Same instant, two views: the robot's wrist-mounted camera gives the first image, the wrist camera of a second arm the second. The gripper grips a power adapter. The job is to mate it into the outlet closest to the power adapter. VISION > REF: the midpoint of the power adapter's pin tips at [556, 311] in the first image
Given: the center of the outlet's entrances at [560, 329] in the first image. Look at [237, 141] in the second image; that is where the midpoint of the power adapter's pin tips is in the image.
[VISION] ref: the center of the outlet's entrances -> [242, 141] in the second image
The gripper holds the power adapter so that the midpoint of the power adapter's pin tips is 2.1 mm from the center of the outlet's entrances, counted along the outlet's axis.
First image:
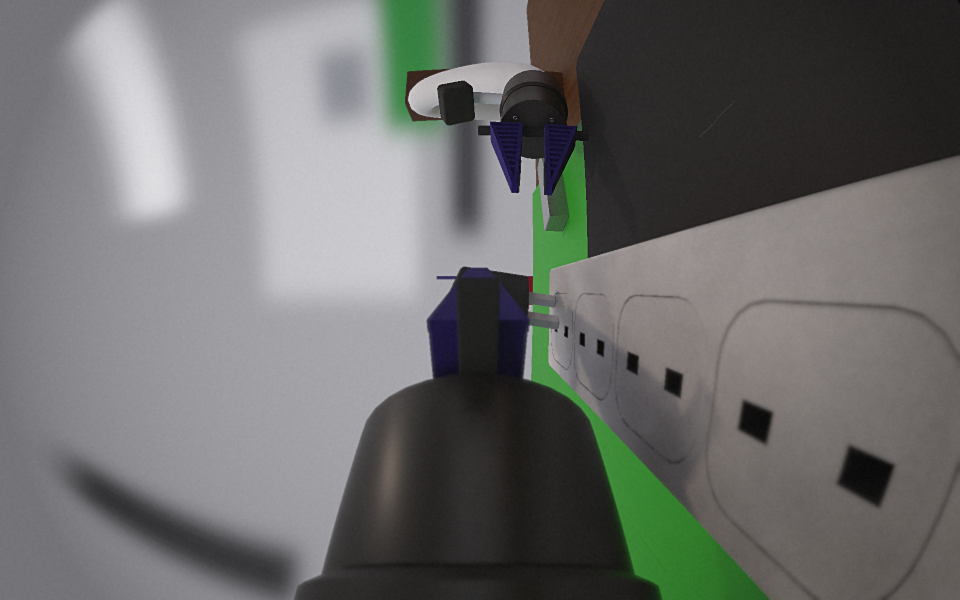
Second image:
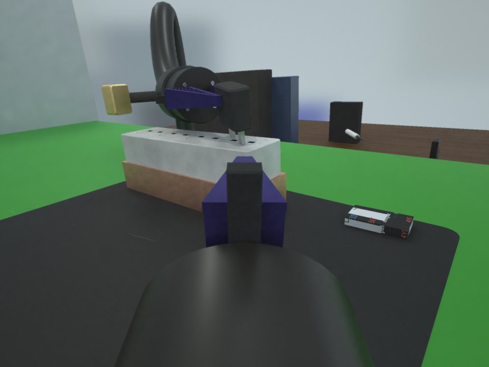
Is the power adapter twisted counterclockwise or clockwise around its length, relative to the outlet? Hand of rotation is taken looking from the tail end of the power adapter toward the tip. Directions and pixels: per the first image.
Clockwise

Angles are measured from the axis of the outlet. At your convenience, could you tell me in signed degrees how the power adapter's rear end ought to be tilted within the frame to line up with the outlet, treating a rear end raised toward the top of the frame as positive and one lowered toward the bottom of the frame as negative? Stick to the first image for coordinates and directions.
-9.0°

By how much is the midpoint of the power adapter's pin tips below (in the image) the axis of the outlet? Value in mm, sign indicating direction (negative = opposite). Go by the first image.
-8.9

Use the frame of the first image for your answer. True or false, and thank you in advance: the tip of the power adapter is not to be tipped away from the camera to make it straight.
False
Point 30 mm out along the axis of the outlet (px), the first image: [501, 329]
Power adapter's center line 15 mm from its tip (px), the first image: [527, 307]
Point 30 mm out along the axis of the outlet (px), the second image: [240, 110]
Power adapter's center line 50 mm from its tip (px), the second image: [231, 88]
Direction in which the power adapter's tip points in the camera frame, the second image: [0.09, 0.87, 0.49]
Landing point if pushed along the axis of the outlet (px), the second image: [237, 143]
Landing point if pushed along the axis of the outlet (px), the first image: [560, 311]

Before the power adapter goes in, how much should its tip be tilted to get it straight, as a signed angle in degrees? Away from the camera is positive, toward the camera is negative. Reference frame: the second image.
-9.3°

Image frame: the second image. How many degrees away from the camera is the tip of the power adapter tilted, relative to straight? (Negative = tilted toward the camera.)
9.3°
